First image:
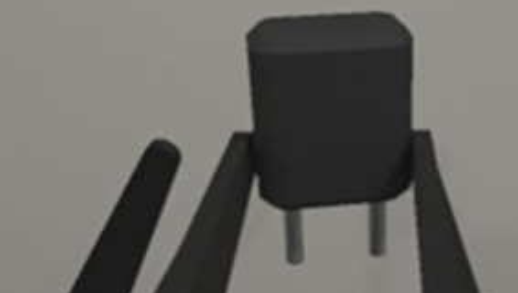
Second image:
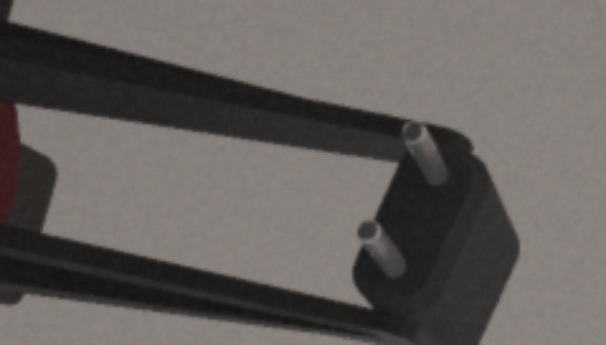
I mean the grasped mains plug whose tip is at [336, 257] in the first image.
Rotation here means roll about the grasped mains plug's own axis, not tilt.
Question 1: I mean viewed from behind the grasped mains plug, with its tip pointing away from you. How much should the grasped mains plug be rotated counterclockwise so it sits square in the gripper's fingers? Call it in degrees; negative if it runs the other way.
-9
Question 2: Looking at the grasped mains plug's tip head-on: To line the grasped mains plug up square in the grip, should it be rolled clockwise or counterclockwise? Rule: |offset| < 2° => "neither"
counterclockwise
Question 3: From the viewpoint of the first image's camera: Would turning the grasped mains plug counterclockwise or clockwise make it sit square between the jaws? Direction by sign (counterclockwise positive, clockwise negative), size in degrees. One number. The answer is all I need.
-9
